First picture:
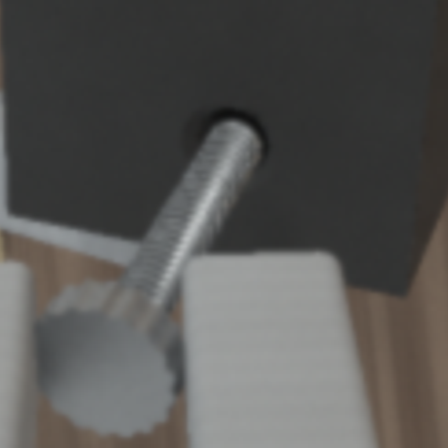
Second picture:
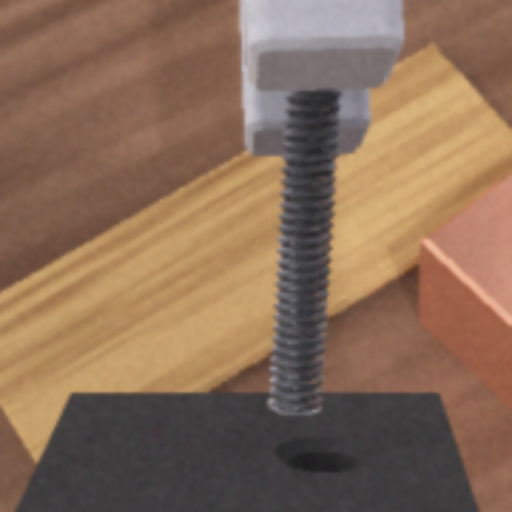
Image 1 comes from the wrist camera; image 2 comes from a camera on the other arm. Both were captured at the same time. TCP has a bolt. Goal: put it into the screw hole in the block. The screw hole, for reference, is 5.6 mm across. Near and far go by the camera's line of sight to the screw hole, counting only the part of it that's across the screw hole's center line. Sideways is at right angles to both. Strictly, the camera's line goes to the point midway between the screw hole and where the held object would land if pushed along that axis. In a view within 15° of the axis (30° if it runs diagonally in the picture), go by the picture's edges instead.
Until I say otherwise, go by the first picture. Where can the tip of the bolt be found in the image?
(235, 144)

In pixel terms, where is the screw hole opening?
(229, 147)

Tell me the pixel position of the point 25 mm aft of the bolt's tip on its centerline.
(109, 356)

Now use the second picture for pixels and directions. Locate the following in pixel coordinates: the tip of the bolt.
(295, 408)

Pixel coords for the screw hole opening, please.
(323, 453)

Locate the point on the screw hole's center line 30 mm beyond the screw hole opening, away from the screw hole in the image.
(328, 19)

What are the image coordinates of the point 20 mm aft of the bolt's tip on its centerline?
(311, 128)

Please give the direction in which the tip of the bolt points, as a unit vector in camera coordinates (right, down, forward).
[-0.05, 0.93, 0.37]

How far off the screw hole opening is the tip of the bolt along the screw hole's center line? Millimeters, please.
3.0 mm

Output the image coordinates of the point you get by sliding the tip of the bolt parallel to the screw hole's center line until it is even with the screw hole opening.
(295, 447)

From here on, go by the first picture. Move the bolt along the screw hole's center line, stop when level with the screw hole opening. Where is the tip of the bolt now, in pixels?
(248, 125)

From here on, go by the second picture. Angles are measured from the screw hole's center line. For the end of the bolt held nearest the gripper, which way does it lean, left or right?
right

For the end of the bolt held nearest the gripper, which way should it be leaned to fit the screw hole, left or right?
left

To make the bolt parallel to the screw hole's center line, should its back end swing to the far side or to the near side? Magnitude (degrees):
0 deg

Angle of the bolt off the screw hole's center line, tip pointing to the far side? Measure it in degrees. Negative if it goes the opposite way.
0

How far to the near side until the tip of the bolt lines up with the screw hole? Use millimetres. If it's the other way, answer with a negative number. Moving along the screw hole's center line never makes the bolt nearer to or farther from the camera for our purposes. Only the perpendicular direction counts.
+1.3

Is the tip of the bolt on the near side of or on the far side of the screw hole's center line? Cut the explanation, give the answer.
far side

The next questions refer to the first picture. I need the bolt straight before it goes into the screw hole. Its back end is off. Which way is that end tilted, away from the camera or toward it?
Away from the camera.

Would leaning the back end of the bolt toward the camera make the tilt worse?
No
